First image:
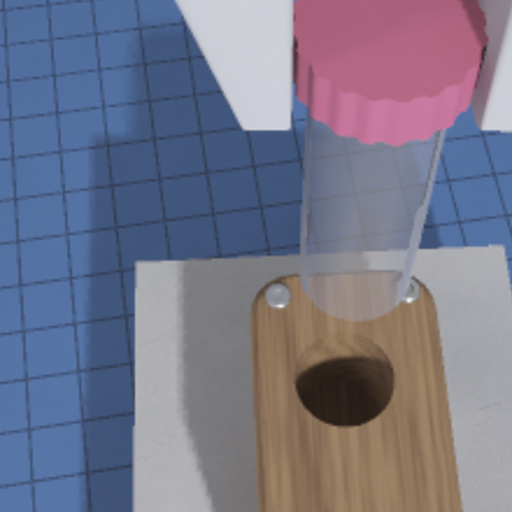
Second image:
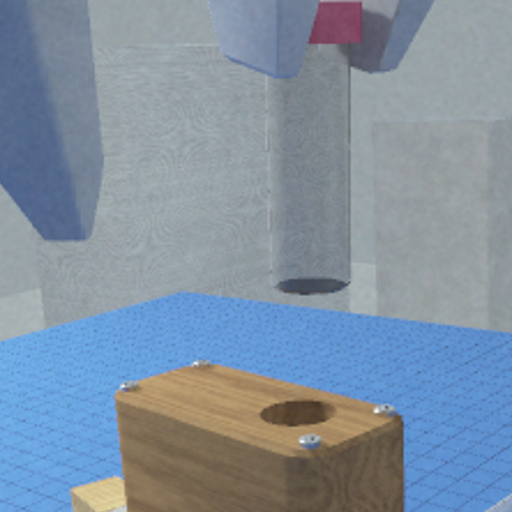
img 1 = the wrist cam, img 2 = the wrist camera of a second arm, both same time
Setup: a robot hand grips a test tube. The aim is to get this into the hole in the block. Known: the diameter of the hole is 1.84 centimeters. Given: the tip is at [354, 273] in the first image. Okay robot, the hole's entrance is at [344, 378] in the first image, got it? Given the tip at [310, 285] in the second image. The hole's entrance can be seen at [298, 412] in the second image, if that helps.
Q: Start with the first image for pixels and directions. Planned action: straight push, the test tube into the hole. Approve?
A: No. Swing the test tube's tail end 3° towards the camera, pivoting on its tip. Move the test tube 1 mm right and 6 mm towards the camera. Then push it straight in.
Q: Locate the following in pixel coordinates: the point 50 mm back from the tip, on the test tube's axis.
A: [382, 74]
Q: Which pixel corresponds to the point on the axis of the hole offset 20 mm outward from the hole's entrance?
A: [351, 338]
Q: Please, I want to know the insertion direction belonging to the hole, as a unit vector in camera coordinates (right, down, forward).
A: [-0.02, 0.45, 0.89]
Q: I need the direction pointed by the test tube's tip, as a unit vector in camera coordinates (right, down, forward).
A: [-0.02, 0.49, 0.87]
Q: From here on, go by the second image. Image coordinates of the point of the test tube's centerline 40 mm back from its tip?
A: [308, 99]
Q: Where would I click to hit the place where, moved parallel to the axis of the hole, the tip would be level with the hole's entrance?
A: [317, 418]
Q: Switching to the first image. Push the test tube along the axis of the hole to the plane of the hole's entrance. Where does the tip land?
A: [343, 345]
